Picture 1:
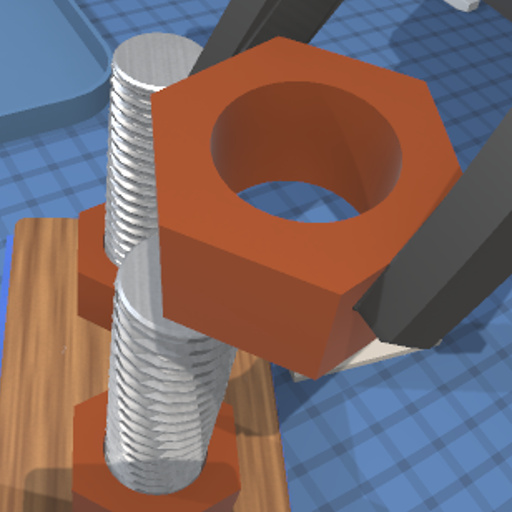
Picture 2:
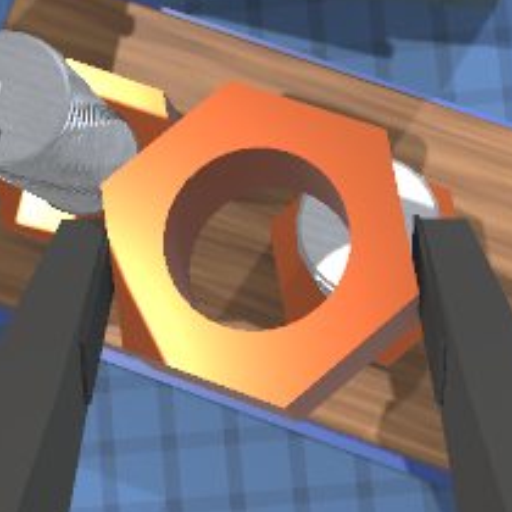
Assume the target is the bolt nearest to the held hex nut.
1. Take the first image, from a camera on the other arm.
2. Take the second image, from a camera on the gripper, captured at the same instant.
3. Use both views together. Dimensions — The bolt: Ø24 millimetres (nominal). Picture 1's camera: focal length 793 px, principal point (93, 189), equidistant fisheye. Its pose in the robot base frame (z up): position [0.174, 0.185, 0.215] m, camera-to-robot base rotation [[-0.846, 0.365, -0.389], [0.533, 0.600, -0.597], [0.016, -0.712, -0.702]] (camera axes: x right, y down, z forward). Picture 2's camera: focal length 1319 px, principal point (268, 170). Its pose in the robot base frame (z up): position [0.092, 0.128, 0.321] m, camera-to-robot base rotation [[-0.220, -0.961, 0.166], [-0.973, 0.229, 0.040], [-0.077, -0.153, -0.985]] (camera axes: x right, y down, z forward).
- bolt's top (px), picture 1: (184, 279)
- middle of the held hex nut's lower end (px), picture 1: (291, 244)
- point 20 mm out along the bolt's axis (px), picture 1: (197, 195)
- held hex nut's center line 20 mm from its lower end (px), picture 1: (306, 148)
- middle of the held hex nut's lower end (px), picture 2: (273, 269)
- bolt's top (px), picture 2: (368, 225)
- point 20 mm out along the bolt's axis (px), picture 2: (368, 209)
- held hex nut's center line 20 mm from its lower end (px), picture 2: (256, 238)
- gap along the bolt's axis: 20 mm
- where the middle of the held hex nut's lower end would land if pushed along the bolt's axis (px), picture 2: (282, 280)
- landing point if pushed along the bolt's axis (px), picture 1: (266, 326)

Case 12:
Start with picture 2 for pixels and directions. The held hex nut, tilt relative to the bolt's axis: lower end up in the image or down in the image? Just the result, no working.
down

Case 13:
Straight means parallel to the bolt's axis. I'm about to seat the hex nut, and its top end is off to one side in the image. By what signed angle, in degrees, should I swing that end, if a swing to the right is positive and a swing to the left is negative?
2°

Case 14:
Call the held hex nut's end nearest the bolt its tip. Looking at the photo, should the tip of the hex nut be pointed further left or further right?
It should be pointed further left.

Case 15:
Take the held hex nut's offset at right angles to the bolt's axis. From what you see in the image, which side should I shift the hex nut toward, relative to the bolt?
The right

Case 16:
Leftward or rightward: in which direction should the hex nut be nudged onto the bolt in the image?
Rightward

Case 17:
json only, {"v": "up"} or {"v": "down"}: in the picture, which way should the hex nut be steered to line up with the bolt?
{"v": "up"}

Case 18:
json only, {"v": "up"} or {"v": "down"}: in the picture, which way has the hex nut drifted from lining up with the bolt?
{"v": "down"}
